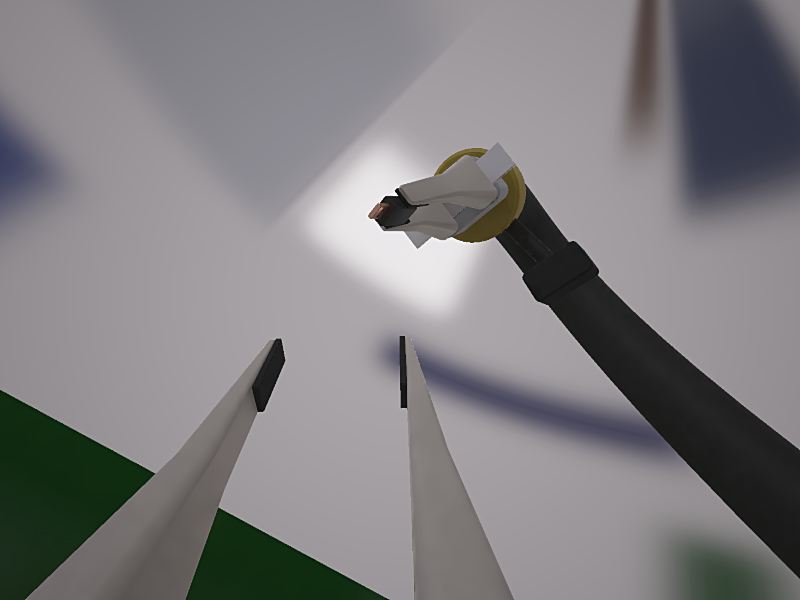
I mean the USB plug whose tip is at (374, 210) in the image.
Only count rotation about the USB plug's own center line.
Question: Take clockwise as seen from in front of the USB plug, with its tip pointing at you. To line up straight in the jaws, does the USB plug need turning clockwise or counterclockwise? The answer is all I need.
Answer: clockwise

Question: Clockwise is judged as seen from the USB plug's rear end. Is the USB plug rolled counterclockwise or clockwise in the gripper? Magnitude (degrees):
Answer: 5° clockwise
